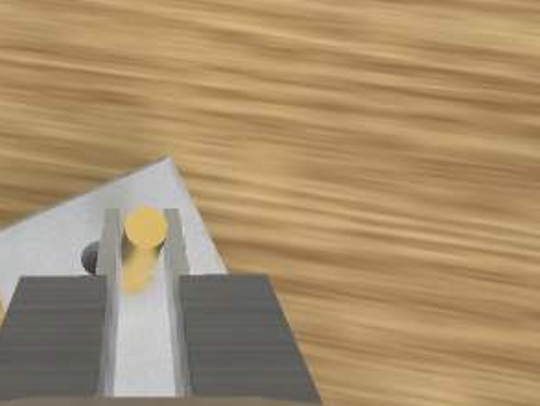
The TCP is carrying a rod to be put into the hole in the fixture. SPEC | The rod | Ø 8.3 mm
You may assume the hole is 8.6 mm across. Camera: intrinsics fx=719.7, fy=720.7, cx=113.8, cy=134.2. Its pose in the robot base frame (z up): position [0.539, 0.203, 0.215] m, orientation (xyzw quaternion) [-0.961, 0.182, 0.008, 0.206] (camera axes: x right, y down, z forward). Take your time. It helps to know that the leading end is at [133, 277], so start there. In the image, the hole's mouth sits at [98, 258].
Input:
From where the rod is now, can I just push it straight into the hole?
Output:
No. Tilt the rod's top 8 degrees left and 4 degrees down in the image, pivoting on its leading end. Shift the rod 0.85 cm left and 0.55 cm up in the image. Then guide it straight in.
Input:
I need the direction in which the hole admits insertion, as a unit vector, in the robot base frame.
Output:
[0.00, 0.00, -1.00]
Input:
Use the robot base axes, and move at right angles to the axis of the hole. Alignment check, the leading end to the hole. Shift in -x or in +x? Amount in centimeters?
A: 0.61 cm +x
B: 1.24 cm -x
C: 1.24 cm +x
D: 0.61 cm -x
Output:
D
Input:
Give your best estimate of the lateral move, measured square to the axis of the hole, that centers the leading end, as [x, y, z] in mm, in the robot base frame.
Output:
[-6.1, 8.1, 0.0]
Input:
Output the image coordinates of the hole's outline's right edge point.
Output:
[116, 257]
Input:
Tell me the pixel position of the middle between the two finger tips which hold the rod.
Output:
[142, 237]
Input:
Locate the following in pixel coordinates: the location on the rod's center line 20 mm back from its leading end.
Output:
[140, 249]
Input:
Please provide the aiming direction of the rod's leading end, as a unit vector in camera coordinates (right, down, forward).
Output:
[-0.05, 0.46, 0.89]
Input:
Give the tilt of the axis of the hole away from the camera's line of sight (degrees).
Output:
15
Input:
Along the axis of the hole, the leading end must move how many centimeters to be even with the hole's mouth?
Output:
Unclear when looking along the axis: probably 0.00 to 0.60 cm. A side view would help.
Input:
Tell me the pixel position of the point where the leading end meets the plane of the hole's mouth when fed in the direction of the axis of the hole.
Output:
[134, 280]
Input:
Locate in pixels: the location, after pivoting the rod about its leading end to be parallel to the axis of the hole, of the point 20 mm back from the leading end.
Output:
[126, 256]
